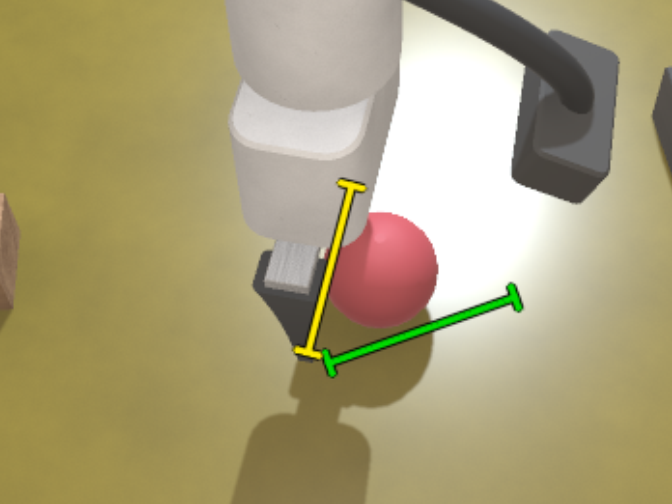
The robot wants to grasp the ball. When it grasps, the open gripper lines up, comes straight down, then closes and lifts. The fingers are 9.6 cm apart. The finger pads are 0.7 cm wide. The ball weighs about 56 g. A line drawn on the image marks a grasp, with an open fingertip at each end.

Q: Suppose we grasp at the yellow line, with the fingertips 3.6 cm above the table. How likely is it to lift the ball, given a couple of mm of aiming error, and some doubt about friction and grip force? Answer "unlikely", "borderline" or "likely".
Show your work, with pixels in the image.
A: Open fingertips: (308, 352) and (351, 185)
Way in: clear.
The fingers overlap it by 1.2 cm from their tips.
They only catch its edge, so the first finger pushes it aside.
Answer: unlikely
